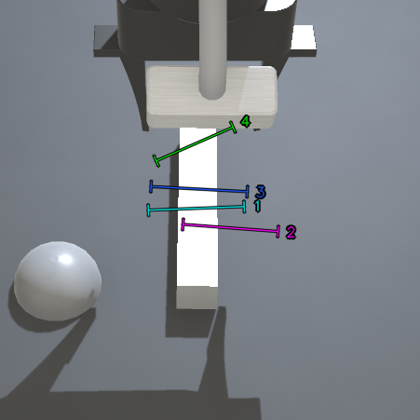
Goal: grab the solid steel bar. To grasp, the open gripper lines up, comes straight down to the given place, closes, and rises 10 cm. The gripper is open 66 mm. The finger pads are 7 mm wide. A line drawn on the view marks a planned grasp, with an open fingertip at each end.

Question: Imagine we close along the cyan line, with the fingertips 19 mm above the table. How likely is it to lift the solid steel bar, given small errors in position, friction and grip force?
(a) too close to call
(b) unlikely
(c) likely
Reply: c
